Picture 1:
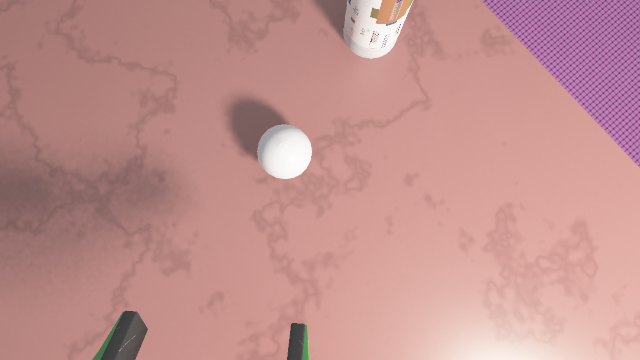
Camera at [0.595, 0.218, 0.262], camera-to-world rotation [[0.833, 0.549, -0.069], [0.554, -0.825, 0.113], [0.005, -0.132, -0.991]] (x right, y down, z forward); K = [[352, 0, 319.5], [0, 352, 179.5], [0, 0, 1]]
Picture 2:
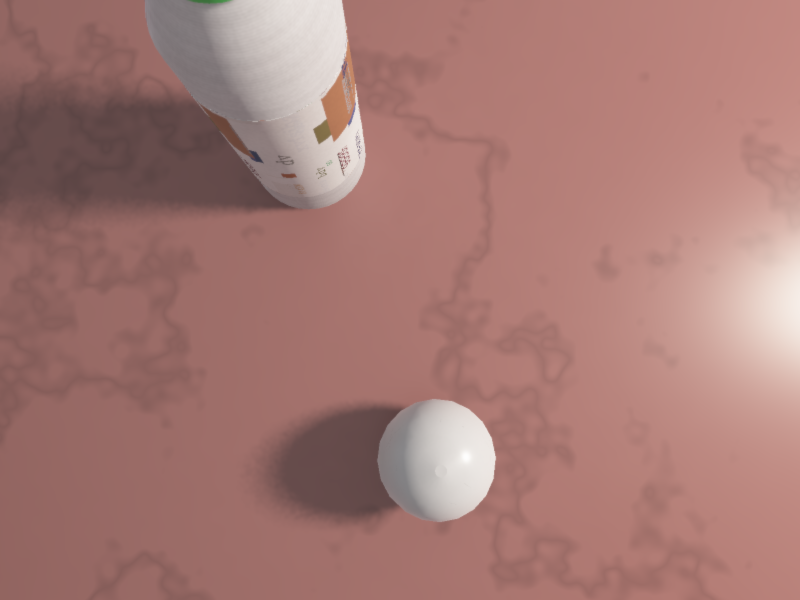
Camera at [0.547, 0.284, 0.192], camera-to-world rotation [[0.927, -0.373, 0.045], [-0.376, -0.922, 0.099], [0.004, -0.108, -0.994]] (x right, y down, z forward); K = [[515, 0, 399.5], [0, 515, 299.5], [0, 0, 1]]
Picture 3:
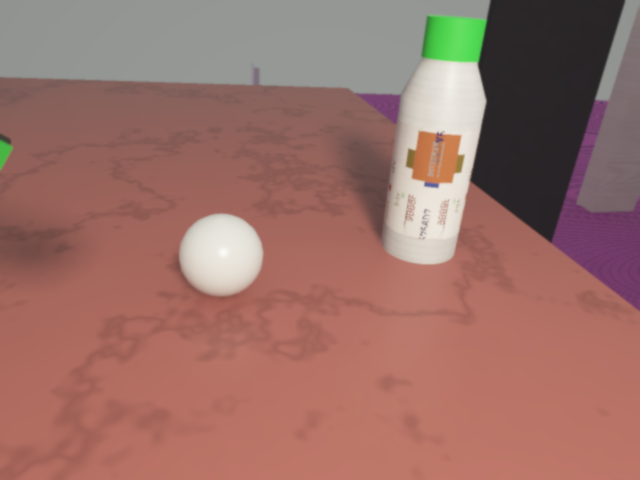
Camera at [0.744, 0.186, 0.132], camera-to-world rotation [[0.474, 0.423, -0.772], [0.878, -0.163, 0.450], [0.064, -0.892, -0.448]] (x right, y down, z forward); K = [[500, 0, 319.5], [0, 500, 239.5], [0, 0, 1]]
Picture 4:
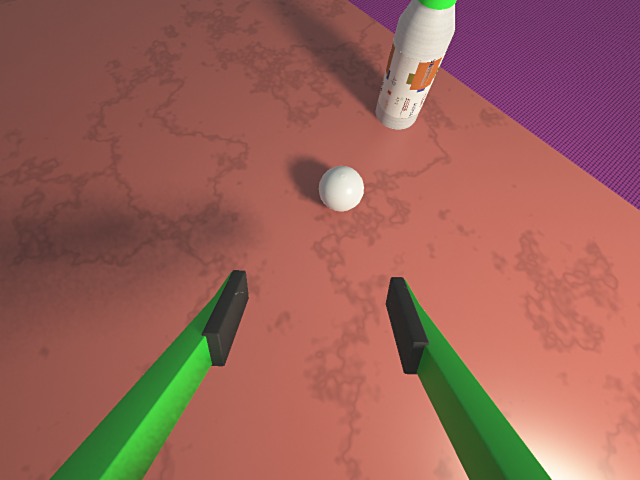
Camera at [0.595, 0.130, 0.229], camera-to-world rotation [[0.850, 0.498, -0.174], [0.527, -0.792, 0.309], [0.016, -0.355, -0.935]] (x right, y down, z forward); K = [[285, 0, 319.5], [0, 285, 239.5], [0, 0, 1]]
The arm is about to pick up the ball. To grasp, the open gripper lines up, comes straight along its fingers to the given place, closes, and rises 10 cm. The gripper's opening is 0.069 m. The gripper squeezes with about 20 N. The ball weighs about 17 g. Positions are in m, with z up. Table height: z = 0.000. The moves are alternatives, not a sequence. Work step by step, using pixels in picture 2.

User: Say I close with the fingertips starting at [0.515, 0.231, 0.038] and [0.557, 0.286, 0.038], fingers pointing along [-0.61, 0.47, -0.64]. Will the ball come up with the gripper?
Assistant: Open fingertips: [364, 574] and [427, 339]
Their height above the table: 0.038 m
Way in: clear.
The fingers overlap it by 0.008 m from their tips.
They meet a corner or a slope.
That's too steep for friction to hold.
Answer: No

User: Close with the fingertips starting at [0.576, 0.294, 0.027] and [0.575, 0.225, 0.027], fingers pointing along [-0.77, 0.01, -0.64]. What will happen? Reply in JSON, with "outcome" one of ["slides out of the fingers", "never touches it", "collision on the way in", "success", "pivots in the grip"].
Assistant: Open fingertips: [469, 293] and [554, 499]
Their height above the table: 0.027 m
Way in: clear.
Between the pads: nothing. They close 0.010 m short of it.
Answer: {"outcome": "never touches it"}
